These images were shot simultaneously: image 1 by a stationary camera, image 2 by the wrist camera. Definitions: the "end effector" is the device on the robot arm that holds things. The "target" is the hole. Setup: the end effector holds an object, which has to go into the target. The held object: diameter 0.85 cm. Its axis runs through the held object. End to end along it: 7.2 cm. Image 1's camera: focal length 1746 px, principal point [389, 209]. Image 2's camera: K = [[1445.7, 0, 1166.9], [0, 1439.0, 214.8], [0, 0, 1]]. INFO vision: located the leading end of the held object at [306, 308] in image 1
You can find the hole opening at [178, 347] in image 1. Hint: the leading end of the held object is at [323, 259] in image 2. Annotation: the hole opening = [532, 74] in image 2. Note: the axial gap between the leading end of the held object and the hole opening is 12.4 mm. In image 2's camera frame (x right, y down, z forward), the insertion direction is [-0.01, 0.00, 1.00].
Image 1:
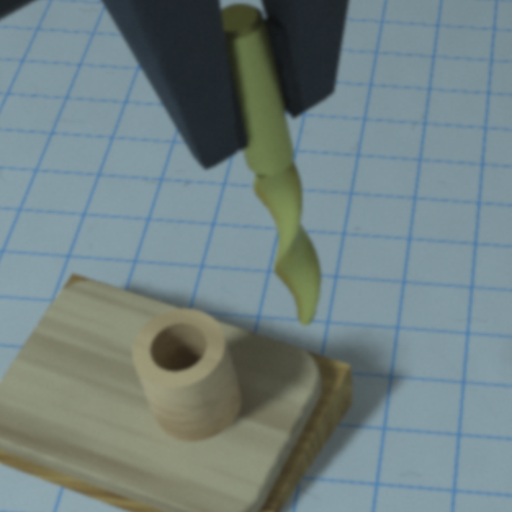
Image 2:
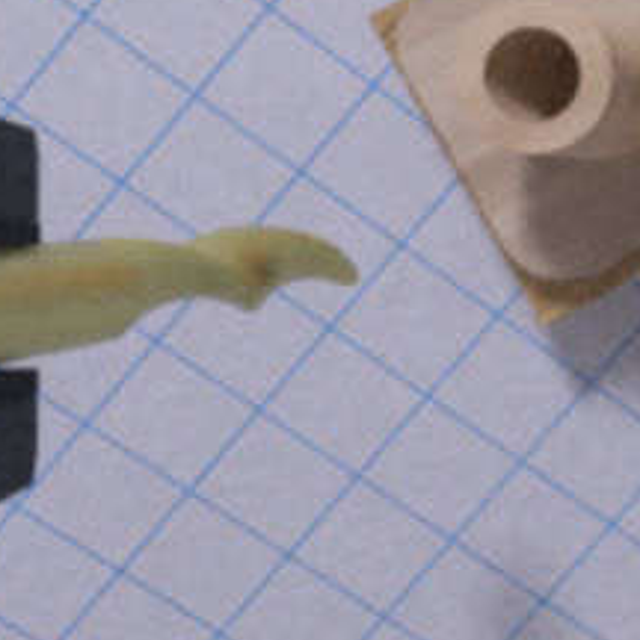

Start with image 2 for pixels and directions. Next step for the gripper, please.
Tilt the object's tail end 5.8° away from the camera, pivoting on its leading end. Shift the object 2.19 cm up in the image and 1.53 cm toward the camera. Then guide it straight in.
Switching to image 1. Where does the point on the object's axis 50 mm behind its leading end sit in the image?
[260, 116]
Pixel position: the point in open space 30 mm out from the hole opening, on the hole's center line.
[147, 256]
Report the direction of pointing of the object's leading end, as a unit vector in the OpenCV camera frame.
[0.12, 0.68, 0.72]
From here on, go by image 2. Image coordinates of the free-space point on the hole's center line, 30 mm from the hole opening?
[395, 44]
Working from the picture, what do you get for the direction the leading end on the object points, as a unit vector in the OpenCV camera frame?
[-0.11, -0.04, 0.99]
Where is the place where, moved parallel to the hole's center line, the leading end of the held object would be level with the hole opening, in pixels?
[385, 255]
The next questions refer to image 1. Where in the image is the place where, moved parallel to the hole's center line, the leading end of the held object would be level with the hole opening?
[315, 344]
